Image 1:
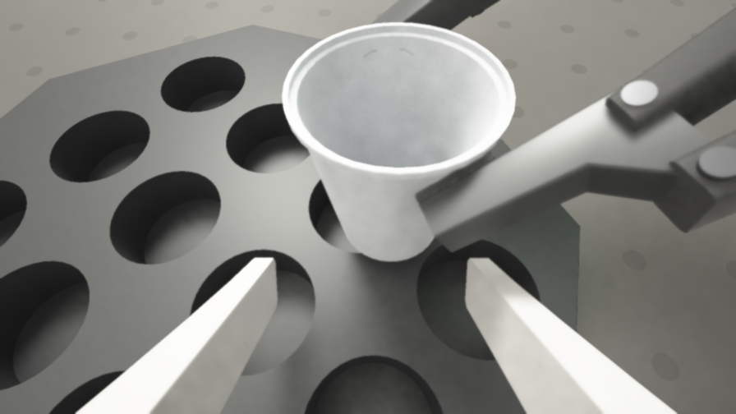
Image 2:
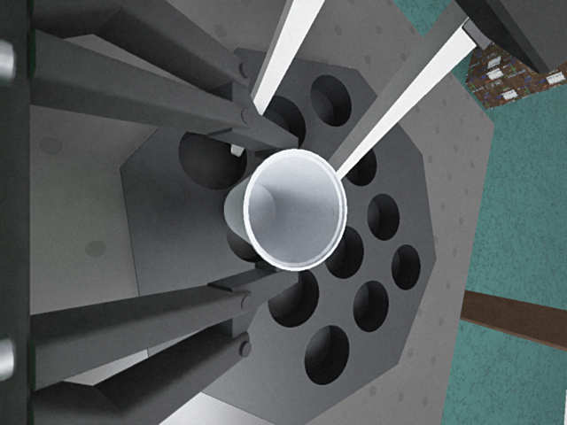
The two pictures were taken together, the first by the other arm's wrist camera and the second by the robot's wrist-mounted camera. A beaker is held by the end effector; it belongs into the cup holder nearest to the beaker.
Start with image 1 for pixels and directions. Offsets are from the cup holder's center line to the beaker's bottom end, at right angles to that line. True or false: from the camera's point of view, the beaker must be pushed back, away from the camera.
True
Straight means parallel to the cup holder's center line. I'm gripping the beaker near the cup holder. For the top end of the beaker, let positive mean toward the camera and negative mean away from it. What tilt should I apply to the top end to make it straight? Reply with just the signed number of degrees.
3
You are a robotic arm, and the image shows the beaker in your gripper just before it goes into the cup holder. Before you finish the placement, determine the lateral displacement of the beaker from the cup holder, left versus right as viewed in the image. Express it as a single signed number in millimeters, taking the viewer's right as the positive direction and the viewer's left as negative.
+10.9 mm
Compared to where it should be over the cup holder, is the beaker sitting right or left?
right
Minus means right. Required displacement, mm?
10.9 mm
